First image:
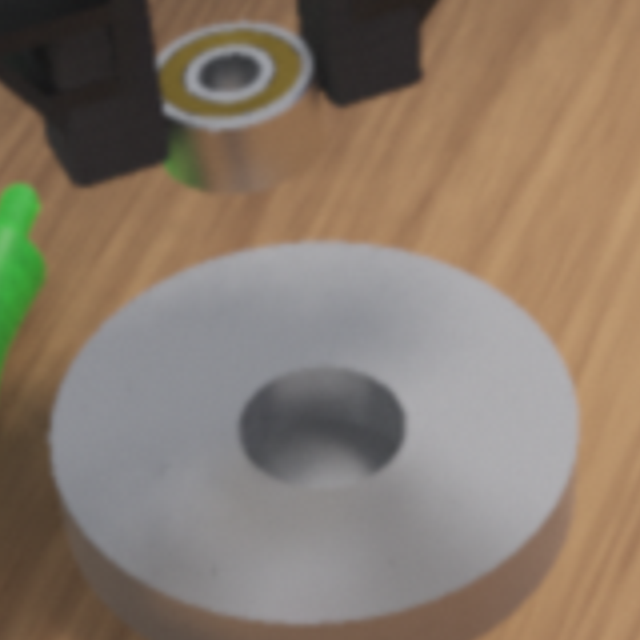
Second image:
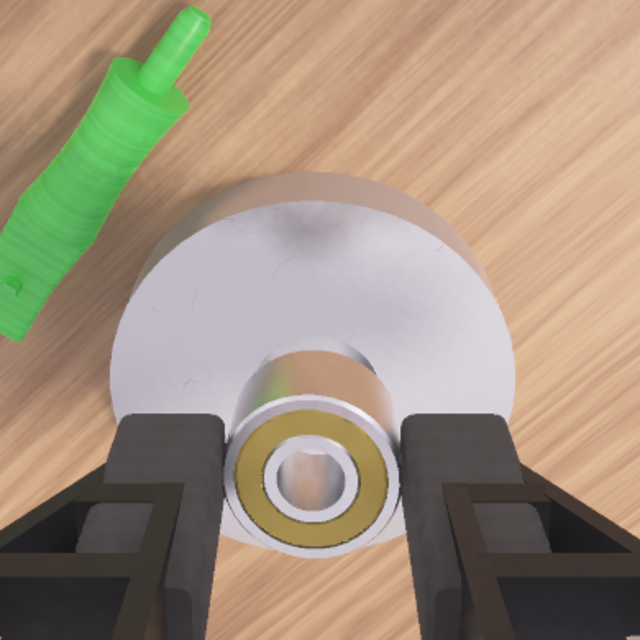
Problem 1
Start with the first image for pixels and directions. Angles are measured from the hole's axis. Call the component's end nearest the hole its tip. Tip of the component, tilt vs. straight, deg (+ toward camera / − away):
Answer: 3.2°

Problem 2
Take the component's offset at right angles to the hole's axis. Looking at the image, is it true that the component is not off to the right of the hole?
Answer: Yes

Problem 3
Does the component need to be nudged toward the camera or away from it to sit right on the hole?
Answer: Toward it

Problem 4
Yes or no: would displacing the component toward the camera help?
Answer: Yes

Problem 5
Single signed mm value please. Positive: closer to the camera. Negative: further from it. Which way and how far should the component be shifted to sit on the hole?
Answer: 14.2

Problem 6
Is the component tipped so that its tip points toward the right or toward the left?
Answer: Its tip points toward the right.
